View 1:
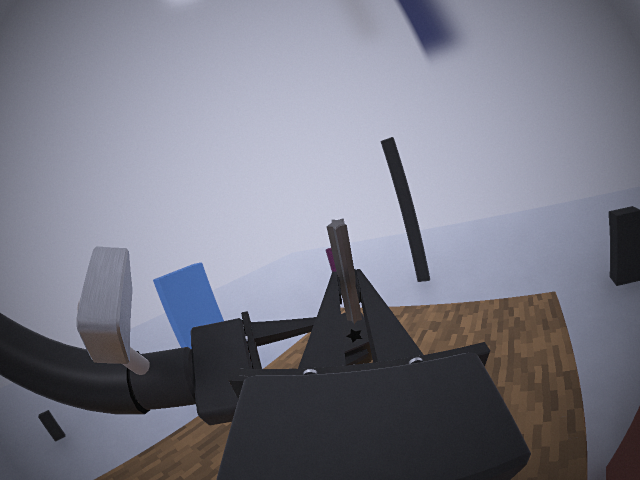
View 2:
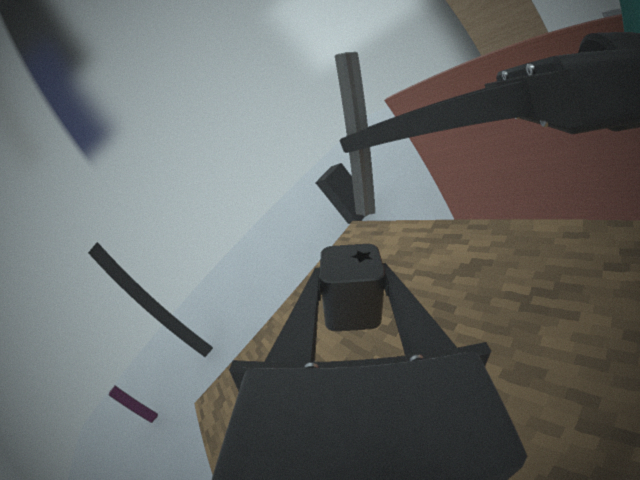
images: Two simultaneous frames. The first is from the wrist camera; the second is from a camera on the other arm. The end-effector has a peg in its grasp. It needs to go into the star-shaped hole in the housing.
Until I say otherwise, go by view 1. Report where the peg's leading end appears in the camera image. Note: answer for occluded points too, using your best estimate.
(354,318)

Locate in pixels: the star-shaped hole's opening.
(354,335)

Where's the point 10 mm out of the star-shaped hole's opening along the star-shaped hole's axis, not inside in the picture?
(354,328)

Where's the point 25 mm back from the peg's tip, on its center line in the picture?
(350,294)

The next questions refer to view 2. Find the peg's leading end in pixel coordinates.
(366,213)

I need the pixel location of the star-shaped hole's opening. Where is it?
(362,256)

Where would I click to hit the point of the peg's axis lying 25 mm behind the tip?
(361,166)

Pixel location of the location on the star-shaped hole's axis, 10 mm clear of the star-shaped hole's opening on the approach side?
(362,240)

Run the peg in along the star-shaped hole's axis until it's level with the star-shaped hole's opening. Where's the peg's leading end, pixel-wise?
(366,255)

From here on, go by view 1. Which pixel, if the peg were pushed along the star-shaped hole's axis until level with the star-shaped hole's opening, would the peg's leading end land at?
(355,337)

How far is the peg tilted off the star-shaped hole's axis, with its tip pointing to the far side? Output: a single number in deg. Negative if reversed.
-2

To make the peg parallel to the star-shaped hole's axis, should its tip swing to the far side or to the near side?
Far side

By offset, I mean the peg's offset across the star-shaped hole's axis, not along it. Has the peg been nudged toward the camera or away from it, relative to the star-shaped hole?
Toward it

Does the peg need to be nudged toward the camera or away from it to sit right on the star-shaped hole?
Away from it

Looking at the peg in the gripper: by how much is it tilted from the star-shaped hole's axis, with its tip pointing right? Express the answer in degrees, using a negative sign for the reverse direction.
4

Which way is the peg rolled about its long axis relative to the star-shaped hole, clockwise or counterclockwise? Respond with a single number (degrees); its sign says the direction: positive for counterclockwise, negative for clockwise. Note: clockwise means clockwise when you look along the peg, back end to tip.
8

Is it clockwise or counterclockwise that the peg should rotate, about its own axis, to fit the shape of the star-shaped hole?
Clockwise
